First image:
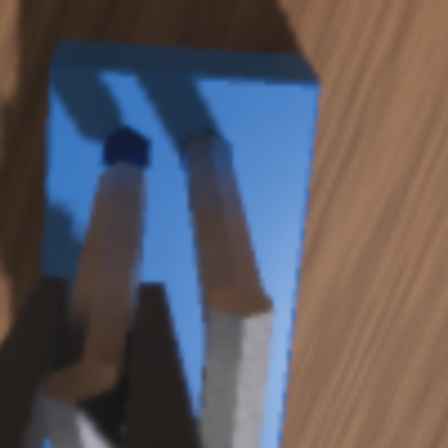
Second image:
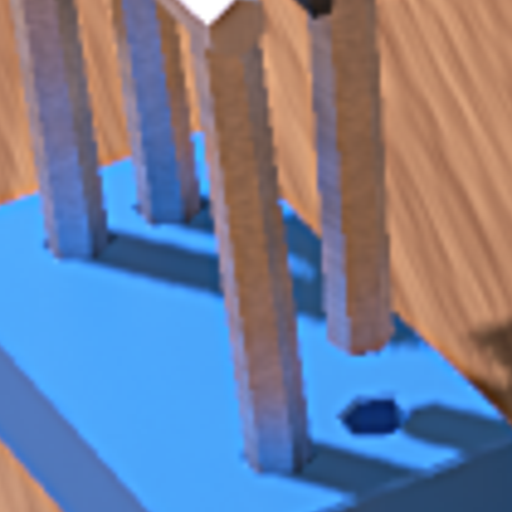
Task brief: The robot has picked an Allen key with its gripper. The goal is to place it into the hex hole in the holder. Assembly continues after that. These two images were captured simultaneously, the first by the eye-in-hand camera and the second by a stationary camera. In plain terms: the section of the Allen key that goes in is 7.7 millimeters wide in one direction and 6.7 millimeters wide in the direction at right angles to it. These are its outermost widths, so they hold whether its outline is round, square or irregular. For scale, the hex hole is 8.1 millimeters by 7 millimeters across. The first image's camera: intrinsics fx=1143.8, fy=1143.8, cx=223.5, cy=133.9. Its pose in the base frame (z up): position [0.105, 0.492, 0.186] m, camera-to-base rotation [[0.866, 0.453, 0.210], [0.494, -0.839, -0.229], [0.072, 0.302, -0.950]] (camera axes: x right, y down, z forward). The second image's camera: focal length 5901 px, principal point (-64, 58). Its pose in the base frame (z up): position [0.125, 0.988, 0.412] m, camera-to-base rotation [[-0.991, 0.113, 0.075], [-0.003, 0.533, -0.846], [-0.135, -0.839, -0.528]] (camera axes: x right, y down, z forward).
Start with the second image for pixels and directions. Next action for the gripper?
Tilt the Allen key's tail end 3° to the left, pivoting on its tip. Turn it 13° clockwise, as seen from its tail end. Shift the Allen key 0.6 mm to the right and 1.8 mm nearer to the camera. Then slide it straight in.
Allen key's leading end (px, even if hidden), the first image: (123, 183)
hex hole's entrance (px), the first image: (126, 151)
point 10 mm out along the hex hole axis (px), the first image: (125, 173)
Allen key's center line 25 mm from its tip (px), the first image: (114, 245)
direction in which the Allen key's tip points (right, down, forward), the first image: [-0.04, -0.27, 0.96]
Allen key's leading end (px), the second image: (360, 340)
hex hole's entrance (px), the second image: (375, 414)
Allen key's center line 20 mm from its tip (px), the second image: (352, 194)
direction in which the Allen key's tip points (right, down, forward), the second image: [0.09, 0.84, 0.54]
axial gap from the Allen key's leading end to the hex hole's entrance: 9.3 mm
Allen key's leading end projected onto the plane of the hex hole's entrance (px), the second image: (368, 406)
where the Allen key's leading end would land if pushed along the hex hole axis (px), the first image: (124, 163)
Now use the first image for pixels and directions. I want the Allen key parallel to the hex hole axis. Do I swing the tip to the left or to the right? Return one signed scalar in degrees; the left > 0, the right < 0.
2
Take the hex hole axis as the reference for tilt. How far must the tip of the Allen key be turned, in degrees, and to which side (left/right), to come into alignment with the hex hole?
2 degrees, left
